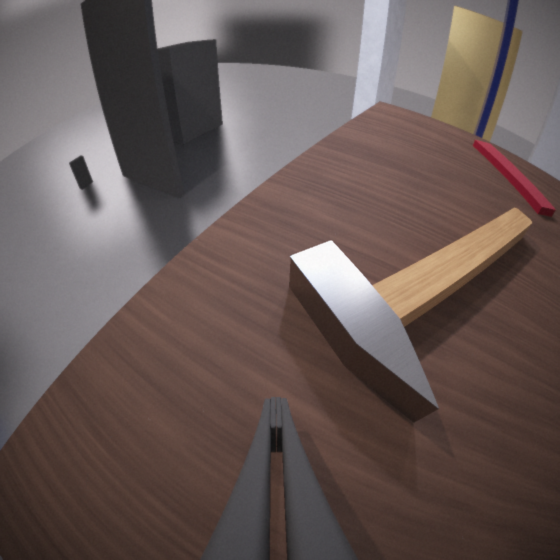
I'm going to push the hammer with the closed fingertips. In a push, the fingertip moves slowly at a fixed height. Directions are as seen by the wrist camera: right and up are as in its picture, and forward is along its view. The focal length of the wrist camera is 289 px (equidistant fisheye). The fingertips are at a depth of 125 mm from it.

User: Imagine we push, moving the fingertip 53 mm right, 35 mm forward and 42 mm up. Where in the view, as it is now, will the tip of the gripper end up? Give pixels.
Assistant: (370, 311)

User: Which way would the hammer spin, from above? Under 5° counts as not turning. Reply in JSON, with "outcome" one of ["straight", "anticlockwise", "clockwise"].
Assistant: {"outcome": "straight"}

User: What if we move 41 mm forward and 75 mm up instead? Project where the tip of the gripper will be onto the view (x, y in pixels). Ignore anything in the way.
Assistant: (276, 252)

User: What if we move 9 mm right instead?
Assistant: (294, 408)

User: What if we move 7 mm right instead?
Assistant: (291, 408)

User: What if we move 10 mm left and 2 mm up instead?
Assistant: (255, 404)
